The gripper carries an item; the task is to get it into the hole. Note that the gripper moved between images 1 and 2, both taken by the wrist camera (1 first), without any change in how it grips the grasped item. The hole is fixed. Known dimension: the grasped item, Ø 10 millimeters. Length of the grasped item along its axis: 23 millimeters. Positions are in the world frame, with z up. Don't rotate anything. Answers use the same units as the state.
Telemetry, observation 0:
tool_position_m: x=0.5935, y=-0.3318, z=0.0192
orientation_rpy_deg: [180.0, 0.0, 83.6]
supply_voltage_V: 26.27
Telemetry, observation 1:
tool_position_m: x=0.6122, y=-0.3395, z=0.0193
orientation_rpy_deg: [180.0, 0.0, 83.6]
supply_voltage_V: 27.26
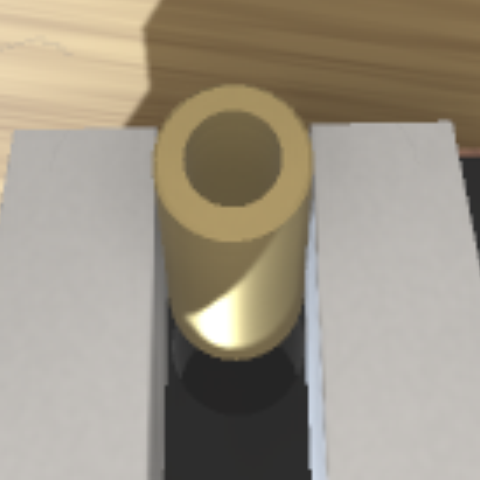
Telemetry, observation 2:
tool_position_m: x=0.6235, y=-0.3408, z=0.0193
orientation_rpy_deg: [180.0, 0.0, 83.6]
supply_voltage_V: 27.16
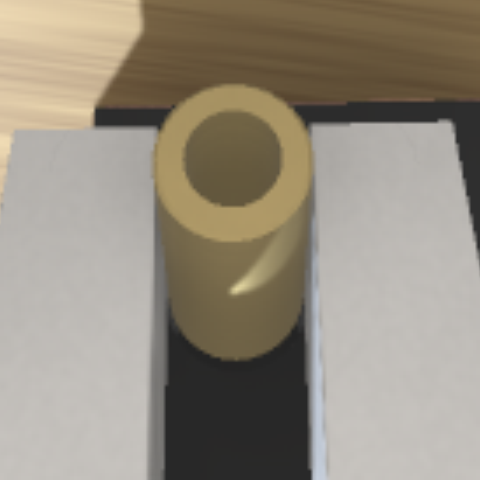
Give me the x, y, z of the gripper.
x=0.6235, y=-0.3408, z=0.0193
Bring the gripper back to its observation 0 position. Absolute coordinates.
x=0.5935, y=-0.3318, z=0.0192
